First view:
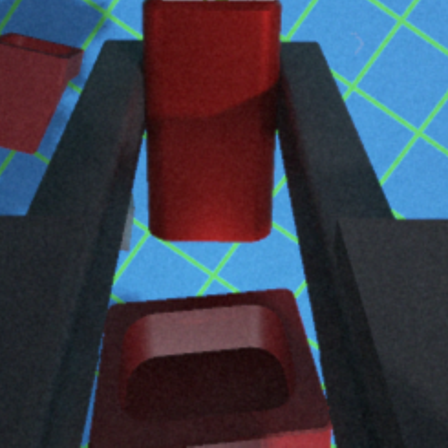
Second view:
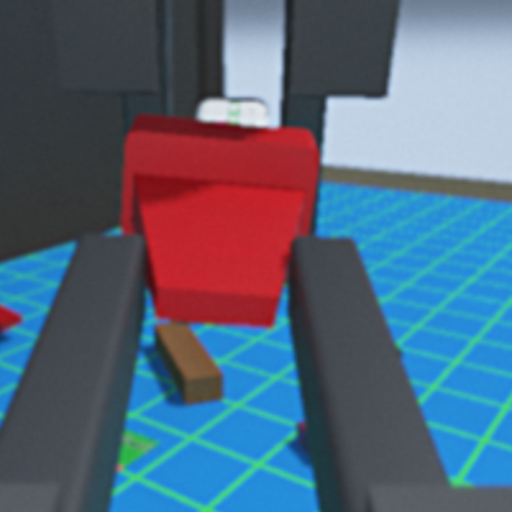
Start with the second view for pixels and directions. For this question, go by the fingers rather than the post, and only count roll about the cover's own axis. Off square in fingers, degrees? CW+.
+5°
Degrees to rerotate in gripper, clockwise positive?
-5°
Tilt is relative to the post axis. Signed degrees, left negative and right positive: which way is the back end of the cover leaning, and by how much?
+2°
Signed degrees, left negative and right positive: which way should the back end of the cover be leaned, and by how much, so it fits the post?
-2°
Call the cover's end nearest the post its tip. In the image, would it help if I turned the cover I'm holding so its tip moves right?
Yes
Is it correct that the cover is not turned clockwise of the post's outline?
No
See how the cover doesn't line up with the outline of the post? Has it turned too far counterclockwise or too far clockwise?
clockwise
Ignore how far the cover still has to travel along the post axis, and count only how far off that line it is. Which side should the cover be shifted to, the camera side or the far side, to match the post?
The far side, 26.1 mm.
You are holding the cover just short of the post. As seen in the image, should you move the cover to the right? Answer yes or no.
Yes
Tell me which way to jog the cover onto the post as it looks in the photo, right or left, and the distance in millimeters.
Right, 2.2 millimeters
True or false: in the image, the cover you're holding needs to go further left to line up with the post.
False
